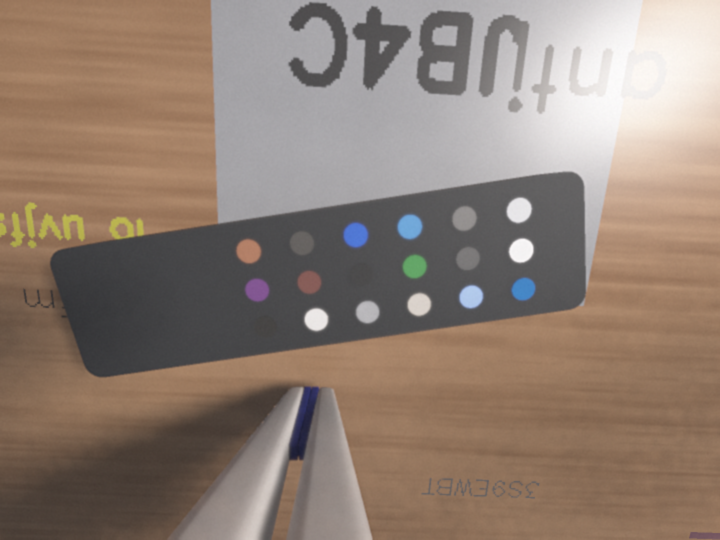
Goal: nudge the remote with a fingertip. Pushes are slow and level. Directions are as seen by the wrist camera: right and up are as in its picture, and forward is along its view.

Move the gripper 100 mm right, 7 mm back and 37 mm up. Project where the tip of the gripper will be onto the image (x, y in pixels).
(613, 286)

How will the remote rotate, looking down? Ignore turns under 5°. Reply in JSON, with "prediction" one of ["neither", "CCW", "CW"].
{"prediction": "neither"}
